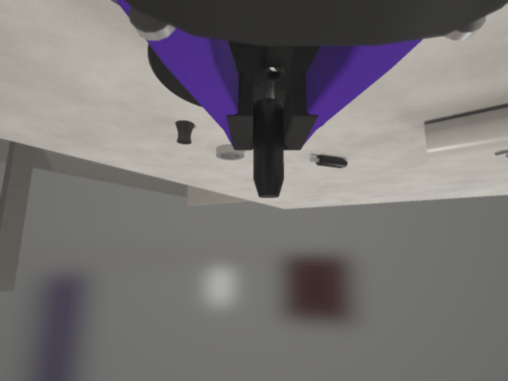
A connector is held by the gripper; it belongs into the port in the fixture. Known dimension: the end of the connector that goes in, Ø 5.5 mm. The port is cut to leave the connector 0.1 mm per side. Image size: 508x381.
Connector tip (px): [267, 81]
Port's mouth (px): [273, 75]
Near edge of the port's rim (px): [273, 70]
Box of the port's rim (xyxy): [266, 70, 280, 79]
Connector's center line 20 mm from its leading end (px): [268, 125]
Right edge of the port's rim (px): [280, 74]
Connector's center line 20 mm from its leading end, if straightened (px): [268, 125]
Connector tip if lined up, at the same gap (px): [273, 82]
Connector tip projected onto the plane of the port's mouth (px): [267, 74]
